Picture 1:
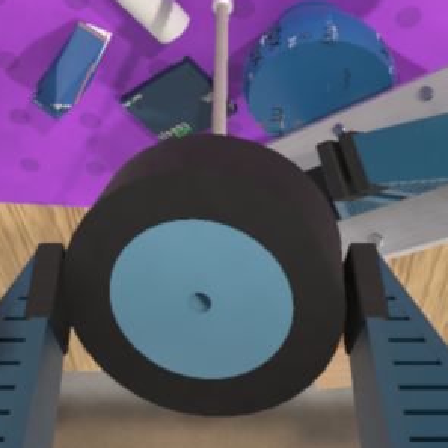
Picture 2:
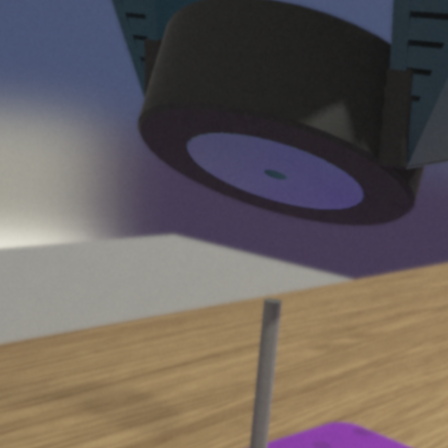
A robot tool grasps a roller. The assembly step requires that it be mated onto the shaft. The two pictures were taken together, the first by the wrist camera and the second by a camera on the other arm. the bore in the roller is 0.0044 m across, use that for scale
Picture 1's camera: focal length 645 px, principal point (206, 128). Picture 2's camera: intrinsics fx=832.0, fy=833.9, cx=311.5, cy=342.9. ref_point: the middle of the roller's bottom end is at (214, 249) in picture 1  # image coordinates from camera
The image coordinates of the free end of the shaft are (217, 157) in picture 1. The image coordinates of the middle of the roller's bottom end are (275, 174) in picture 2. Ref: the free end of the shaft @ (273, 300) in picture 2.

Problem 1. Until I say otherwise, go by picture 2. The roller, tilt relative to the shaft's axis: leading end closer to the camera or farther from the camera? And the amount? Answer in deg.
closer, 23°
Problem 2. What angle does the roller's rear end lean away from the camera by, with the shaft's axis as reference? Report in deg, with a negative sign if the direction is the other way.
23
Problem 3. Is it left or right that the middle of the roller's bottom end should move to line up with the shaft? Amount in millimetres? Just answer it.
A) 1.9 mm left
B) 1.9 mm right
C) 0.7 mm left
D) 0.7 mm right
B
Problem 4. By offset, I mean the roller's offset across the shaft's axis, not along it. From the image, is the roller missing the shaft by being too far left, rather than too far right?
Yes
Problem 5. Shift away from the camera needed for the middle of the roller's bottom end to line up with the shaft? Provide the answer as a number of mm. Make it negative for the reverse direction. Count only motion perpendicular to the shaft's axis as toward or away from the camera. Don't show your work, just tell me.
1.9
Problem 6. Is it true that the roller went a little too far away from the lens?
No
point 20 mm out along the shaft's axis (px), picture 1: (215, 225)
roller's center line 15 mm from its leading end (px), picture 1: (202, 290)
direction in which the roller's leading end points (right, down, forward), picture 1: [0.16, -0.34, 0.93]
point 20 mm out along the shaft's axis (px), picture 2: (283, 197)
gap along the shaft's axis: 24.1 mm
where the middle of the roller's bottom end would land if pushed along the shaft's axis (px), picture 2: (263, 302)
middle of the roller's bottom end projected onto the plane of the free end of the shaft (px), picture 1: (217, 165)
